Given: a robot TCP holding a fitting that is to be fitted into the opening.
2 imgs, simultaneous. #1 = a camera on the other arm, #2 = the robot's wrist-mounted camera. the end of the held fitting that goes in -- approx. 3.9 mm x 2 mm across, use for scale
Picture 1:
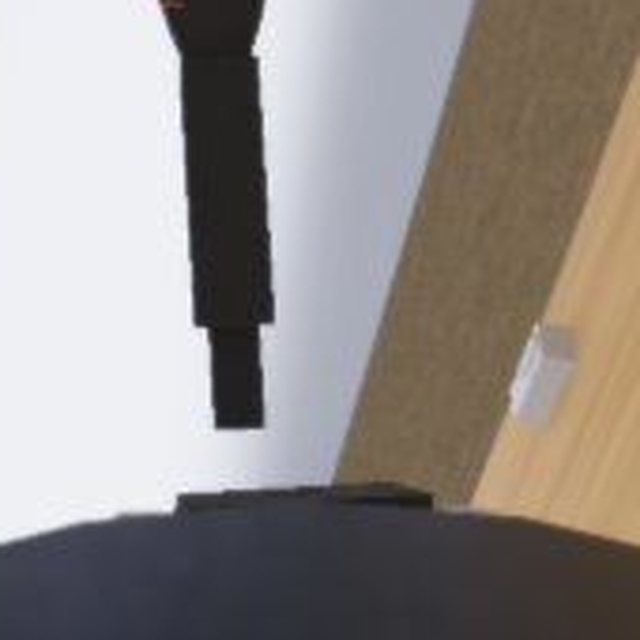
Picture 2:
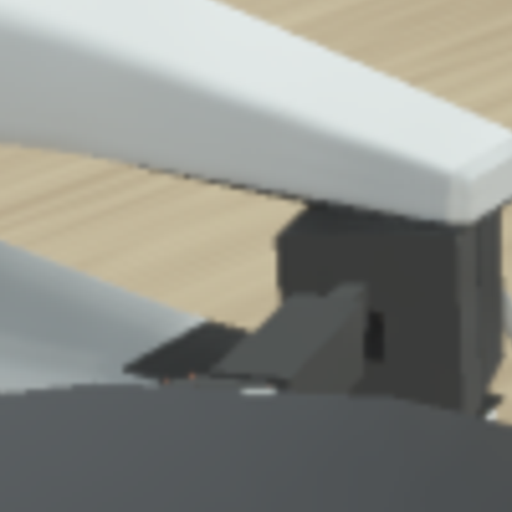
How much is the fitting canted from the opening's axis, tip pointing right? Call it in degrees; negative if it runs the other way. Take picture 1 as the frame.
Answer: 1
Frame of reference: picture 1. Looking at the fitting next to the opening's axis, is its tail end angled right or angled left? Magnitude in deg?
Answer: left, 1 degree
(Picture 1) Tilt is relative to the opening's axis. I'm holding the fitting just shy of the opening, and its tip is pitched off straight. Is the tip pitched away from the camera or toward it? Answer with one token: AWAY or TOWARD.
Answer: AWAY
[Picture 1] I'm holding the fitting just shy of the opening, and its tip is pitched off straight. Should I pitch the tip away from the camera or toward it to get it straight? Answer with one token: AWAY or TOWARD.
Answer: TOWARD
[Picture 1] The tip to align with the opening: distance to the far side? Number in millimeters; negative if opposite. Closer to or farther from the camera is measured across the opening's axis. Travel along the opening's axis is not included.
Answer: 0.5
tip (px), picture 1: [239, 429]
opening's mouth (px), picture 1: [296, 493]
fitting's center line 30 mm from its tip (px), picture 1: [216, 37]
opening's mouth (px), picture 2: [369, 336]
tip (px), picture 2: [354, 306]
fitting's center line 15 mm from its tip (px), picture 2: [302, 360]
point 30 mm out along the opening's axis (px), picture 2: [278, 462]
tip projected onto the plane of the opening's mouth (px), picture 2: [367, 289]
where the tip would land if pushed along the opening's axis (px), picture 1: [242, 496]
